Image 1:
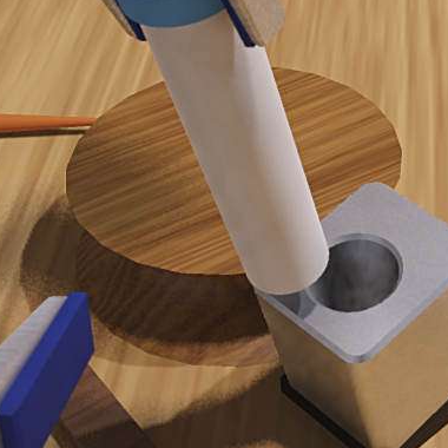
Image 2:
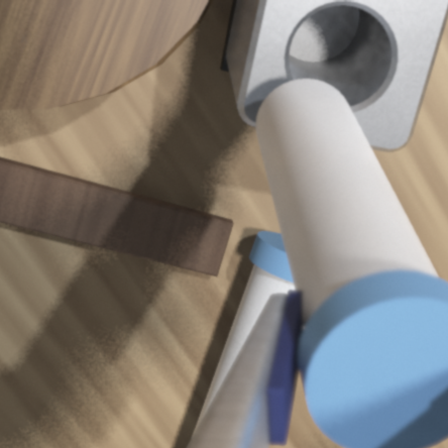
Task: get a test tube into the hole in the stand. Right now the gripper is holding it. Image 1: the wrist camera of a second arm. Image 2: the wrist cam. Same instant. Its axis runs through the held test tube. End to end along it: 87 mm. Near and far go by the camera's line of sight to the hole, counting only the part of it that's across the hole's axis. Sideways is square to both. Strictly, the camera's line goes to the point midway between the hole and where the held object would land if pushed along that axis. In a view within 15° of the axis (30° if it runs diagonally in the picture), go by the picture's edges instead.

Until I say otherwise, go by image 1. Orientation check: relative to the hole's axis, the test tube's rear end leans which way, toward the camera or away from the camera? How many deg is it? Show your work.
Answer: If it were straight, the test tube would be seen about 41° from end-on
It's seen about 40° from end-on
Its rear end leans 41 - 40 = 1° toward the camera, so its leading end points away from the camera
Final answer: 1° toward

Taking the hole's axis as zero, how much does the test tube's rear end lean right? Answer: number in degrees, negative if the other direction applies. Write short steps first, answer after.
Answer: Leading end at (287, 262)
50 mm back along its center line: (230, 107)
If it were straight, that would be at (234, 101)
The difference has a component of 6.0 px left
At about 5.18 px/mm, that's 6.0 / 5.18 = 1.2 mm
Its rear end leans asin(1.2 / 50) = 1° that way, so its leading end points right
Final answer: -1

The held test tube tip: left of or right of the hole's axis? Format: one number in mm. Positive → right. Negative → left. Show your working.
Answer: Leading end at (287, 262), hole at (352, 272)
Gap along the axis ≈ 10.4 mm
Pushed straight in, it lands at (296, 290)
Its miss has a component of 58.9 px left
Scale that way ≈ 4.25 px/mm
Offset = 58.9 / 4.25 = 13.9 mm
Final answer: -13.9

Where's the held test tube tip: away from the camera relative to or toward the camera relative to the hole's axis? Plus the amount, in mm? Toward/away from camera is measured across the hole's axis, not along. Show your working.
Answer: Image 1: leading end at (287, 262), hole at (352, 272)
Image 2: leading end at (303, 123), hole at (341, 59)
Let g be the gap along the axis, d the offset away from image 1's camera, and s the offset to the right in image 1
s ≈ -13.8 mm
In image 1 it looks 5.9 mm out along the axis: 0.64 g + 0.77 d + 0.03 s = 5.9
In image 2 it looks 6.5 mm out along the axis: 0.31 g - 0.93 d - 0.21 s = 6.5
Solving: g = 10.4 mm, d = -0.4 mm
Final answer: 0.4 mm toward
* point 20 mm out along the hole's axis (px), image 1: (338, 216)
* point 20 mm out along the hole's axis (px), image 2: (359, 86)
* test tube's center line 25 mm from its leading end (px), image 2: (322, 173)
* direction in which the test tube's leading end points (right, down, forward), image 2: [-0.17, -0.46, 0.87]
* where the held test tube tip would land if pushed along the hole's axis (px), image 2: (297, 107)

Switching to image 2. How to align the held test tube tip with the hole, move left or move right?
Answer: right
